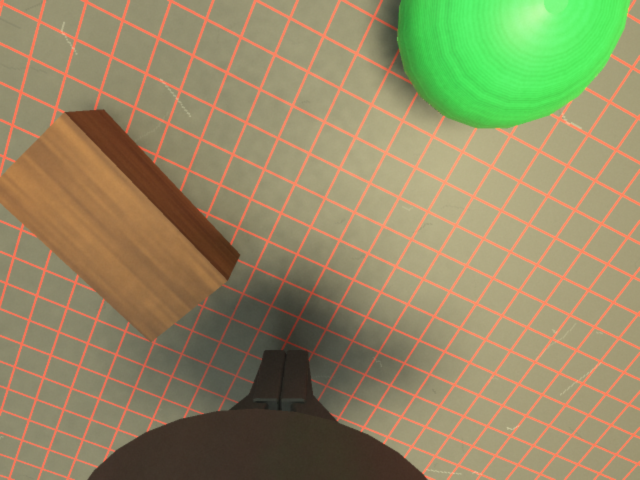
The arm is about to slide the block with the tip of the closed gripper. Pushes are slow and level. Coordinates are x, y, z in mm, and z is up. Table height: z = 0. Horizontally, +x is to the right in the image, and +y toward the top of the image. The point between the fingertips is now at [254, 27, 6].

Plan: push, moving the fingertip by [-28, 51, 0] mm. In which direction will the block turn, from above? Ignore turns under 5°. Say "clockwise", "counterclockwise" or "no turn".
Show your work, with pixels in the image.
The push goes from [286, 374] to [188, 226].
In the image, it goes mostly up.
The center of mass is at [127, 226]. Projected to the push's height, it's at [133, 221].
The push's line passes right of the center of mass.
Pushing up, right of the center of mass, turns it counterclockwise.
Answer: counterclockwise

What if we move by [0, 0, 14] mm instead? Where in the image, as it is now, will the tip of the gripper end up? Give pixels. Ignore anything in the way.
[282, 402]

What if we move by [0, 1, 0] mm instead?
[286, 371]

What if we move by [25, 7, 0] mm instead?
[362, 355]
